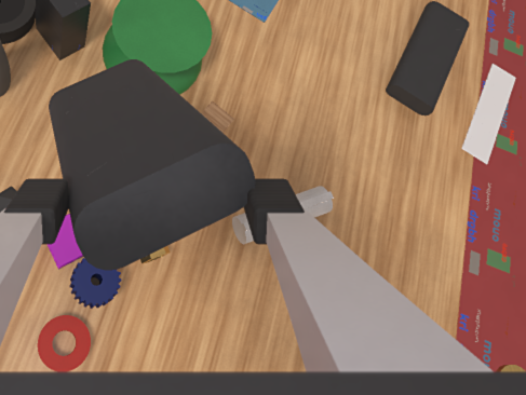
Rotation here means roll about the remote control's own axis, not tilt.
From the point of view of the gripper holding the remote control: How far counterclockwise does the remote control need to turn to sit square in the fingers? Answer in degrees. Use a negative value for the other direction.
-21
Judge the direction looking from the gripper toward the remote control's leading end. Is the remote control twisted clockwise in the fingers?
no
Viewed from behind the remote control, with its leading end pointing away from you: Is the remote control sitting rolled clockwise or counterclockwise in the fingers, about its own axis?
counterclockwise
